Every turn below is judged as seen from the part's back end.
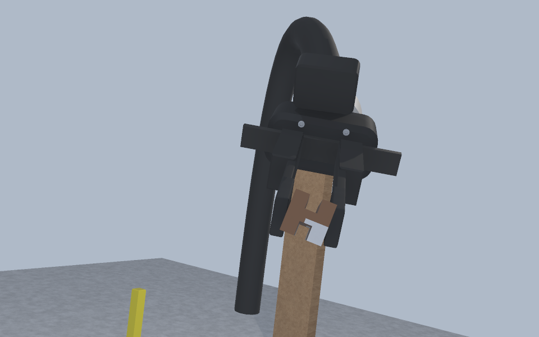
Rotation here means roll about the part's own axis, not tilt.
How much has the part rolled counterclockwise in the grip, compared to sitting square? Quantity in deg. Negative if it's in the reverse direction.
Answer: 10.8
